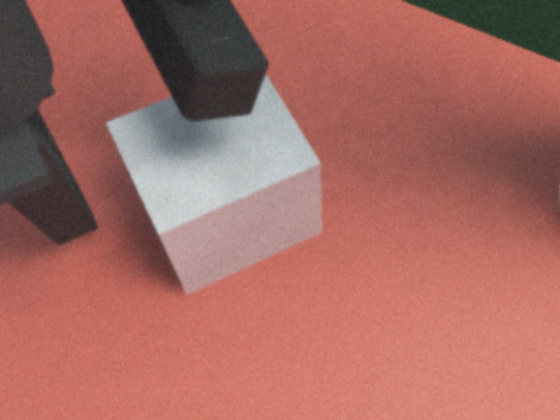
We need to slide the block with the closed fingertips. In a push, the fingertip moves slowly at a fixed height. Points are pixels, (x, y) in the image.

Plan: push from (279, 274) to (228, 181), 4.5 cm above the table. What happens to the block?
It slides along with almost no turn.
